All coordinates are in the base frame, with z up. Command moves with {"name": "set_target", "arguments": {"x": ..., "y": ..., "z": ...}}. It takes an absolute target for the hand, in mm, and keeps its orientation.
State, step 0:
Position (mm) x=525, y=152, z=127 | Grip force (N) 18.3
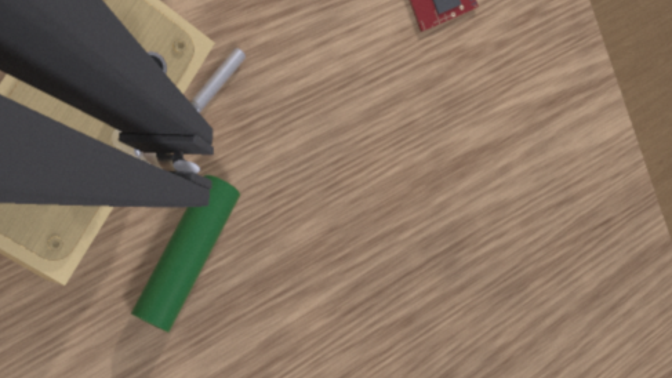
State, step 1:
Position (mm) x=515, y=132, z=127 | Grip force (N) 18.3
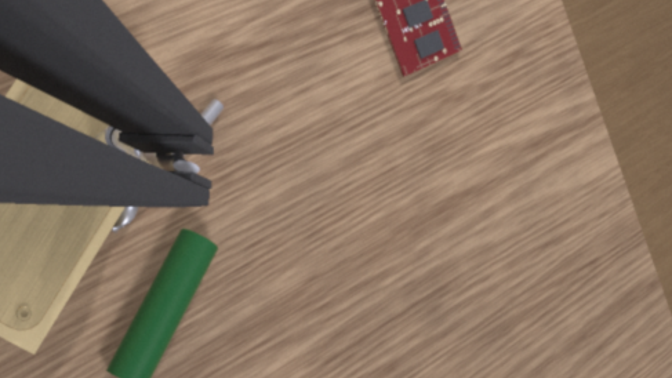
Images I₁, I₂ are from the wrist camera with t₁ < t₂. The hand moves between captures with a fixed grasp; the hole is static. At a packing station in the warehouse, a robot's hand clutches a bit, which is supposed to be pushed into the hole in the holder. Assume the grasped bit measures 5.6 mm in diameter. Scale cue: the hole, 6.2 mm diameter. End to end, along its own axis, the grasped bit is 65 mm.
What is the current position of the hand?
x=515, y=132, z=127
